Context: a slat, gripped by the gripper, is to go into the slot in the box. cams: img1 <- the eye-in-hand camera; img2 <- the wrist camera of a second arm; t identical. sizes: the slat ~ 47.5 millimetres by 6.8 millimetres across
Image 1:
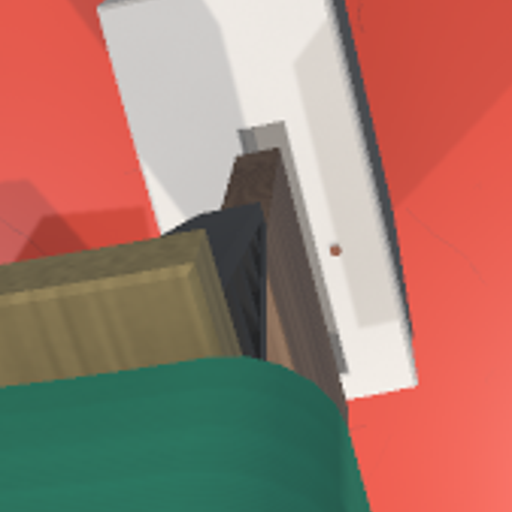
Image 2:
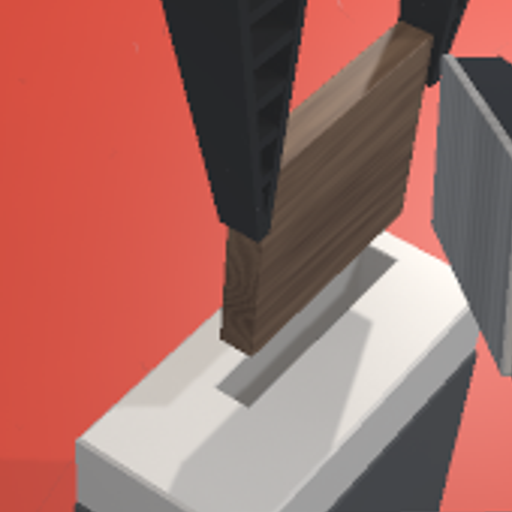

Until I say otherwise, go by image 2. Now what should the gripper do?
It's lined up and straight, so slide it straight in.
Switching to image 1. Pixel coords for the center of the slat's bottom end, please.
(294, 289)
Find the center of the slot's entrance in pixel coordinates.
(295, 258)
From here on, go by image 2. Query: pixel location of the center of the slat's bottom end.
(314, 274)
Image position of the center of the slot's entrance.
(309, 320)
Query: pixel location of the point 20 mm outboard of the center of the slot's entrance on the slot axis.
(319, 242)
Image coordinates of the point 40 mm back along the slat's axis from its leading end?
(337, 97)
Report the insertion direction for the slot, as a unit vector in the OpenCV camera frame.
[-0.05, 0.66, 0.75]
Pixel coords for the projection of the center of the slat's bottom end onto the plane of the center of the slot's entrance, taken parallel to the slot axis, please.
(308, 320)
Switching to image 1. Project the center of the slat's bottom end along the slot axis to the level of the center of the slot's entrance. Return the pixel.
(296, 258)
